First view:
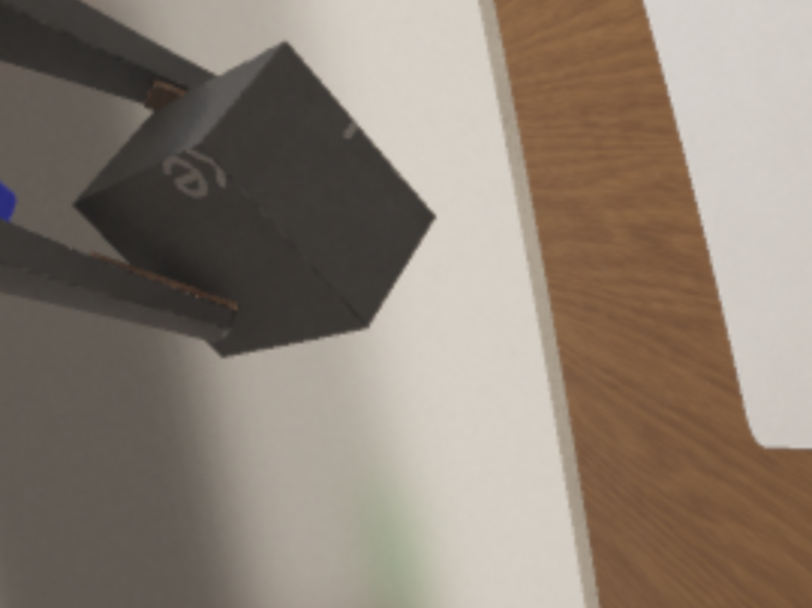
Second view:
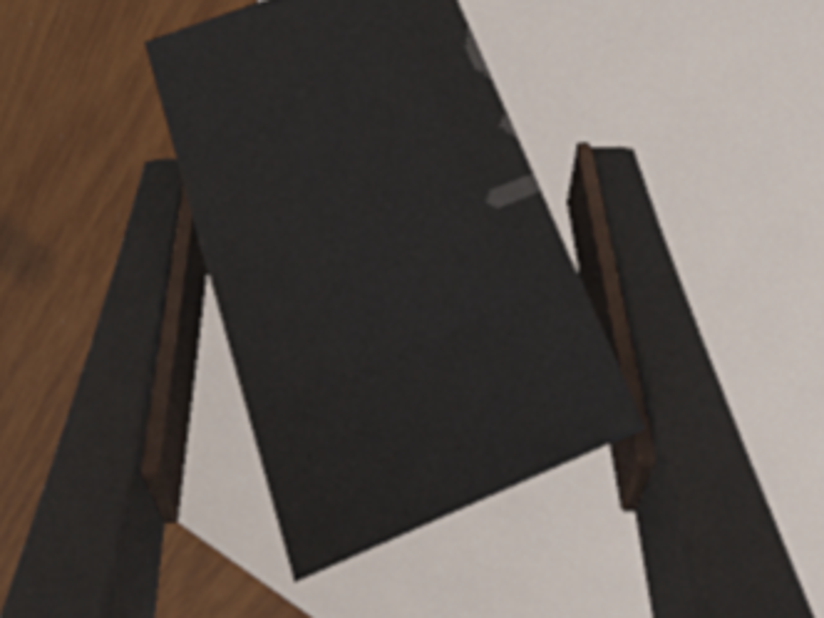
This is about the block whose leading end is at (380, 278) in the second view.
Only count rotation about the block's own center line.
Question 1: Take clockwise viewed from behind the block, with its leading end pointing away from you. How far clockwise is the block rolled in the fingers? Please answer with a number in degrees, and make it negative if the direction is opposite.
-19.1
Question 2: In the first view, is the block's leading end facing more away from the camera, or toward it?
toward
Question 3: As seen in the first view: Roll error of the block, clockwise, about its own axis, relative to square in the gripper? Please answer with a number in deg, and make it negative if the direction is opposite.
19.1
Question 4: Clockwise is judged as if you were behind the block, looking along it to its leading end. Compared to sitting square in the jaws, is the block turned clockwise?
no
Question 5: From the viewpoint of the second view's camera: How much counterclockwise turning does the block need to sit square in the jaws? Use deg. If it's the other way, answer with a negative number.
-19.1
